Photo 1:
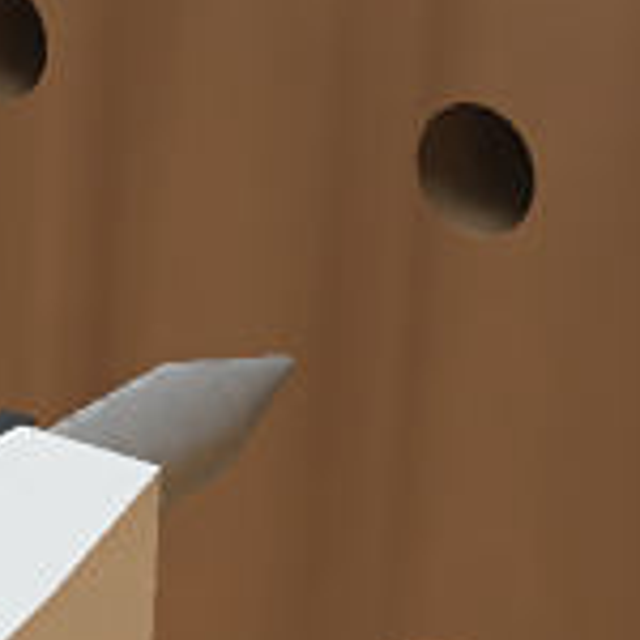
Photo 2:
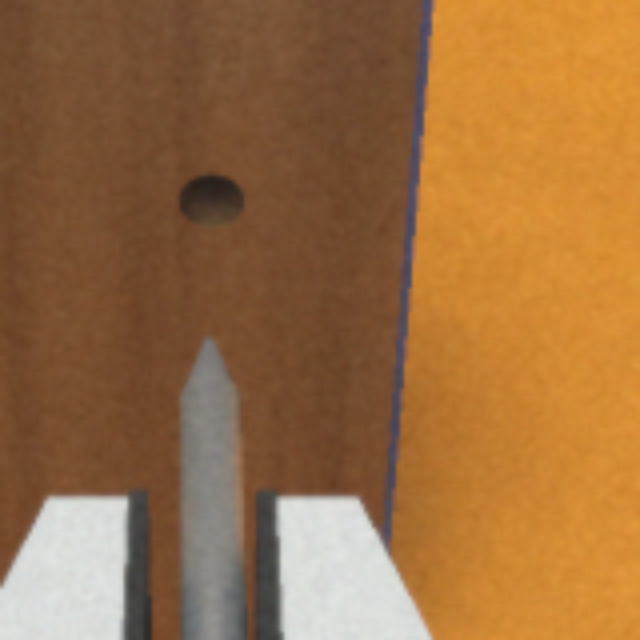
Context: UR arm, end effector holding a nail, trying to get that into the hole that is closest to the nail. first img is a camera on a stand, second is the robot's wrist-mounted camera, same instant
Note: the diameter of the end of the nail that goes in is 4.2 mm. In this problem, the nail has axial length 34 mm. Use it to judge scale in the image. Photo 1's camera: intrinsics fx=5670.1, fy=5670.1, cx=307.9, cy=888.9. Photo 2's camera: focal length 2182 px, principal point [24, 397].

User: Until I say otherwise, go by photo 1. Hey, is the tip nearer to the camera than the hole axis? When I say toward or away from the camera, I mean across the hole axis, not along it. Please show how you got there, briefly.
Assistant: Photo 1: tip at [287, 364], hole at [475, 170]
Photo 2: tip at [209, 341], hole at [211, 201]
Let g be the gap along the axis, d the offset away from photo 1's camera, and s the offset downward in photo 1
s ≈ 3.1 mm
In photo 1 it looks 8.6 mm out along the axis: 0.58 g + 0.81 d - 0.01 s = 8.6
In photo 2 it looks 0.1 mm across the axis (right is positive): -0.79 d + 0.61 s = 0.1
Solving: g = 11.7 mm, d = 2.3 mm
Answer: No
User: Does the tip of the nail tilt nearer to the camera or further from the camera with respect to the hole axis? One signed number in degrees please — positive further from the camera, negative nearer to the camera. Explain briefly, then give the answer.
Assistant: If it were straight, the nail would be seen about 38° from end-on
It's seen about 37° from end-on
Its tail end leans 38 - 37 = 1° nearer to the camera, so its tip points further from the camera
Answer: 1
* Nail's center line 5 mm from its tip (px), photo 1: [208, 411]
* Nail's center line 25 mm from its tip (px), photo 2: [213, 602]
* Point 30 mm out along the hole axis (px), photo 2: [203, 480]
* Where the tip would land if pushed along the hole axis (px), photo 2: [211, 241]
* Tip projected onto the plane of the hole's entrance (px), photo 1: [468, 271]
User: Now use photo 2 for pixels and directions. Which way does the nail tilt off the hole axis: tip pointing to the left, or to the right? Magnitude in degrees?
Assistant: Left, 2°
